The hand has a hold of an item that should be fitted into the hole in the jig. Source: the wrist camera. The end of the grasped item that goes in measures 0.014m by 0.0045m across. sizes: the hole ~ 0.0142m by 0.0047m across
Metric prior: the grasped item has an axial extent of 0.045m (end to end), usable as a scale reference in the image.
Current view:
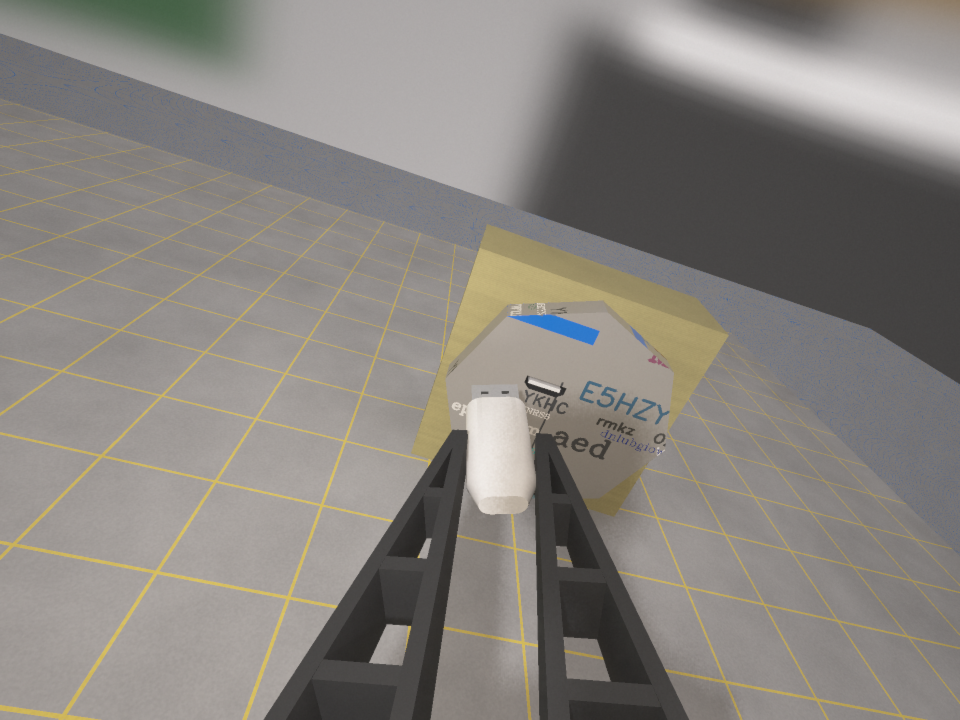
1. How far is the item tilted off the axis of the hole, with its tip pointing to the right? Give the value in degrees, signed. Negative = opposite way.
-6
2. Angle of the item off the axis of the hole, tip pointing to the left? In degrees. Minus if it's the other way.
6
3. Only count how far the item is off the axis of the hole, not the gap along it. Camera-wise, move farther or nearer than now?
Farther
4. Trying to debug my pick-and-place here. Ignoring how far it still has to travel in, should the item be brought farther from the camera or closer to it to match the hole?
Farther
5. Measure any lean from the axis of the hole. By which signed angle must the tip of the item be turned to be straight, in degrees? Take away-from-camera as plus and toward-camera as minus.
+6°
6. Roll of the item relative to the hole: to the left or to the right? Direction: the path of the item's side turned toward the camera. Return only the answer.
left
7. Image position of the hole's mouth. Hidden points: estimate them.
(544, 387)
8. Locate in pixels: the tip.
(494, 390)
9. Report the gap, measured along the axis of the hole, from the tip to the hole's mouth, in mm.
15 mm
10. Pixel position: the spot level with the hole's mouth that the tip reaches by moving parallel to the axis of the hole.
(496, 367)
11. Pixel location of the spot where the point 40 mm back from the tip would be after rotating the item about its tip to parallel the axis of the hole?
(485, 475)
